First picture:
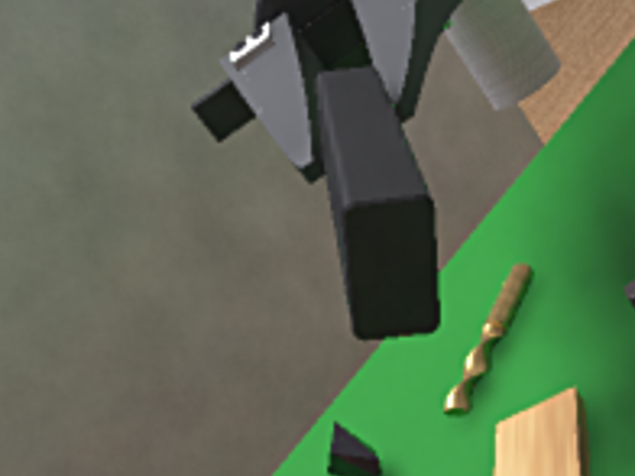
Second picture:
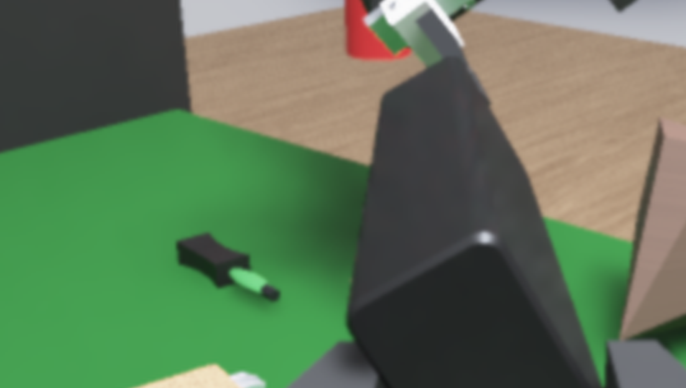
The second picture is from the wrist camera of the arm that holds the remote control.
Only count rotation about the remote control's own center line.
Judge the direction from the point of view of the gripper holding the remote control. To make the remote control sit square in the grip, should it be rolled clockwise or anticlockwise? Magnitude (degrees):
clockwise, 30 degrees
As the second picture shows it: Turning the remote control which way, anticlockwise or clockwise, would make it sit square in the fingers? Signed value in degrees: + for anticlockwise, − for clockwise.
-30
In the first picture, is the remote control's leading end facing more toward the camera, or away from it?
toward
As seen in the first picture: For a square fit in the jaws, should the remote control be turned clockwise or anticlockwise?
anticlockwise
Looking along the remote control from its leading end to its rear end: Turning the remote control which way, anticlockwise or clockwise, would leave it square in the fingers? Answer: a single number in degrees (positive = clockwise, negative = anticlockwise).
-30
